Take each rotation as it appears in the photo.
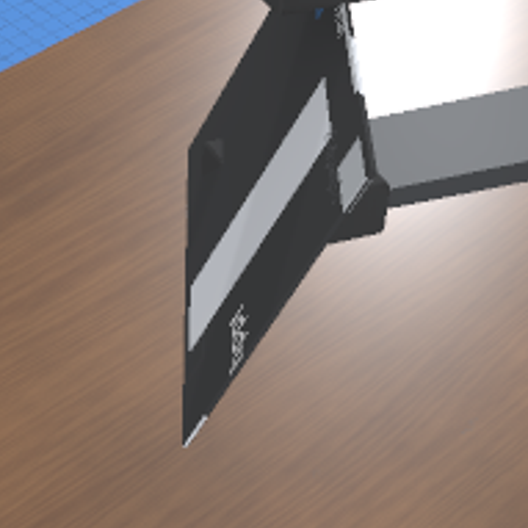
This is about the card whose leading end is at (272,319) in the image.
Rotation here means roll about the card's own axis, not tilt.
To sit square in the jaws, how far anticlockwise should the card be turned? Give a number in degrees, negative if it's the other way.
25

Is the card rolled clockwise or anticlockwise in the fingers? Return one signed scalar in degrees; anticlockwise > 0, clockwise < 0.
-25
